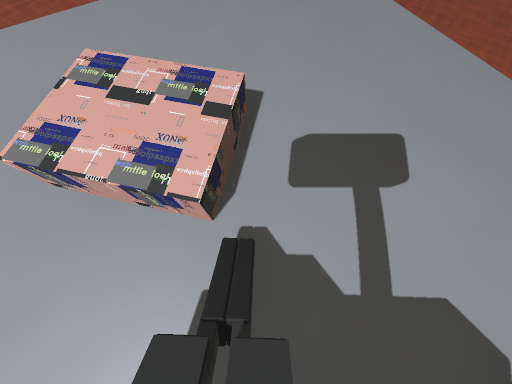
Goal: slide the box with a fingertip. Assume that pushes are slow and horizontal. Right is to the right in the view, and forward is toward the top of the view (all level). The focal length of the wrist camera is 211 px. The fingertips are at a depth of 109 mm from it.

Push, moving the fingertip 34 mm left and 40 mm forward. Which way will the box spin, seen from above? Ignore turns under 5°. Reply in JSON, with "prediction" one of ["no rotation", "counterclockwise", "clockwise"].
{"prediction": "no rotation"}
